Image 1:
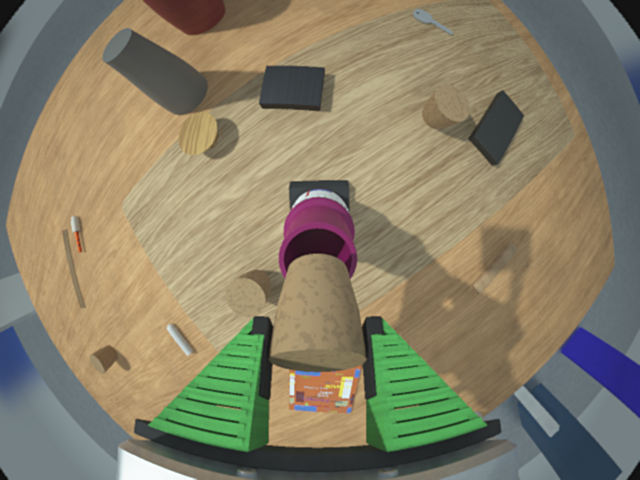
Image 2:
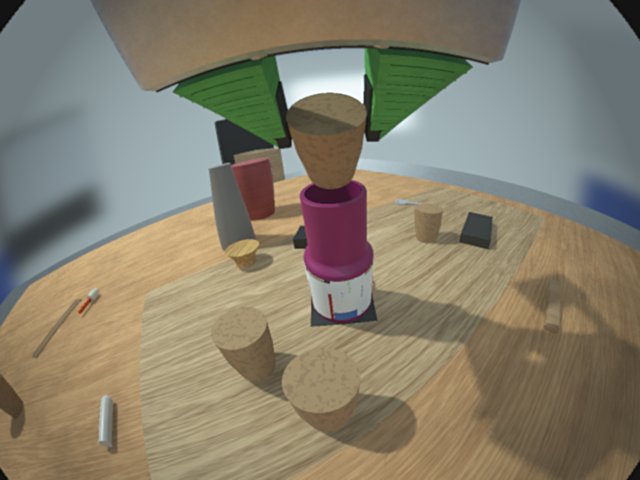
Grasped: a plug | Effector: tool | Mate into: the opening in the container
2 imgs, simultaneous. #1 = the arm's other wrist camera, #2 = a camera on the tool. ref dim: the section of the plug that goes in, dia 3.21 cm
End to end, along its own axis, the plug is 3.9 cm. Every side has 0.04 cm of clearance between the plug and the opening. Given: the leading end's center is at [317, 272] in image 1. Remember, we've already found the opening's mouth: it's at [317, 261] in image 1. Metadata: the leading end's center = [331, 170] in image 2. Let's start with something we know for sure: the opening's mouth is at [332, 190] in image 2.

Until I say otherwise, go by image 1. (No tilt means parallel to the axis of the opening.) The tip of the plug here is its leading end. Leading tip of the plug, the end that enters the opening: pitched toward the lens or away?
Toward the lens
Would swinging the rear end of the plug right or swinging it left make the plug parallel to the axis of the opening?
Left
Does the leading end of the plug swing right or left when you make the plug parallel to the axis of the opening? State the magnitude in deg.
2° right
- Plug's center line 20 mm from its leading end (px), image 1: [317, 315]
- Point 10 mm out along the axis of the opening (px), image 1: [317, 270]
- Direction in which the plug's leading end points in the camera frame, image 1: [0.00, -0.76, 0.65]
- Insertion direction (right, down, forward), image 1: [0.02, -0.36, 0.93]
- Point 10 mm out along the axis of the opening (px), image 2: [331, 174]
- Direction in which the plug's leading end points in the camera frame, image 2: [0.10, 0.39, 0.92]
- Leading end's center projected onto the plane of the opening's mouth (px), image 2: [333, 190]
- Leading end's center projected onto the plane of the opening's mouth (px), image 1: [318, 261]
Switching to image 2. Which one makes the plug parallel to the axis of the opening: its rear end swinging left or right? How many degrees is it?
1° left
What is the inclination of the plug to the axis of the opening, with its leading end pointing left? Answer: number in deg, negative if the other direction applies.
1
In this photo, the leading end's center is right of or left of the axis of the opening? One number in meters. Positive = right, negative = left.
0.0002
